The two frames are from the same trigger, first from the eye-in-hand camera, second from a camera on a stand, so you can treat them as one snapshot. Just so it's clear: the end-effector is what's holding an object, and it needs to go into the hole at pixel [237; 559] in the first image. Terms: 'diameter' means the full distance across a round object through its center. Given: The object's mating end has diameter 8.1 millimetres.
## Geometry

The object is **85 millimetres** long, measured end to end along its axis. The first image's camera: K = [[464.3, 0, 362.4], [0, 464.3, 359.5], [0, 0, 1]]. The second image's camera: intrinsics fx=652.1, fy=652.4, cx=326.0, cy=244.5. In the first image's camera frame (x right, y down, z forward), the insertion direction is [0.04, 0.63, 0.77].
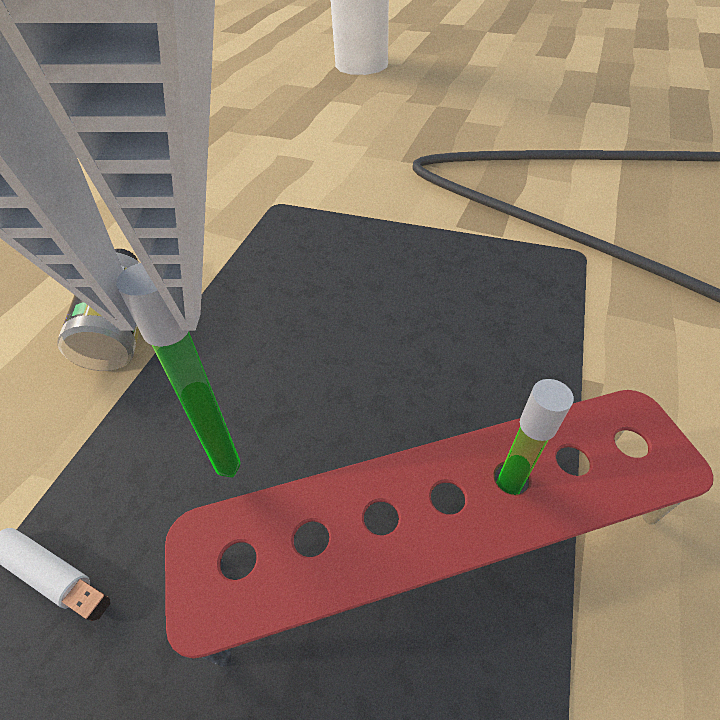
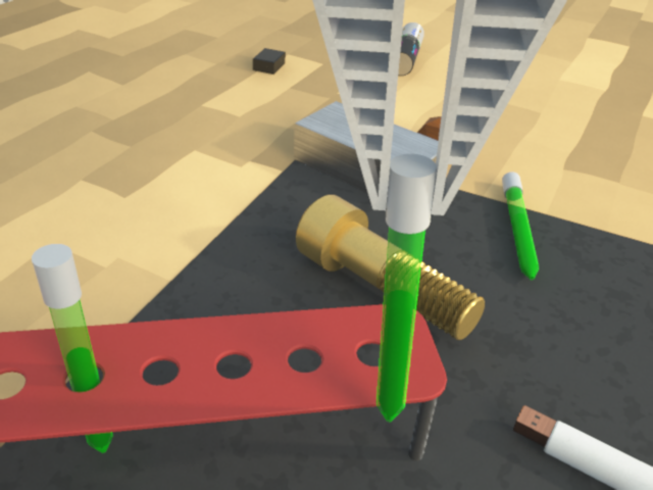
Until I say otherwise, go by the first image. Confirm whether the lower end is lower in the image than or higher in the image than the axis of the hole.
Higher
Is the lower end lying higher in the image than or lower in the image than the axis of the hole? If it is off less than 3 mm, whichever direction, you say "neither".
Higher
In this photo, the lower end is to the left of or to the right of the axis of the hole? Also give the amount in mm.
Left, 6.1 mm
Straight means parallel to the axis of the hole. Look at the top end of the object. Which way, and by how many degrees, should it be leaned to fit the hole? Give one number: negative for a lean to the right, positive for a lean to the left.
+3°
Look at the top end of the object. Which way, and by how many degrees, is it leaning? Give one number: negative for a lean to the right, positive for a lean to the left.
-3°
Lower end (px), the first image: [232, 474]
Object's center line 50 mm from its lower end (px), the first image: [191, 385]
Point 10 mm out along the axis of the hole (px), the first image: [228, 548]
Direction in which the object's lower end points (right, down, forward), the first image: [-0.02, 0.63, 0.77]
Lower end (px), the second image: [389, 419]
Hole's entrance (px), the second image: [373, 352]
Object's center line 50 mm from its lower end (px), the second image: [401, 289]
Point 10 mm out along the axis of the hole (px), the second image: [376, 330]
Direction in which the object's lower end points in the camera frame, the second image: [0.00, 0.79, 0.61]
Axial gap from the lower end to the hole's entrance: 1.6 mm
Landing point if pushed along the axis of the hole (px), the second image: [388, 422]
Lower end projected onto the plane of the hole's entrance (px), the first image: [233, 476]
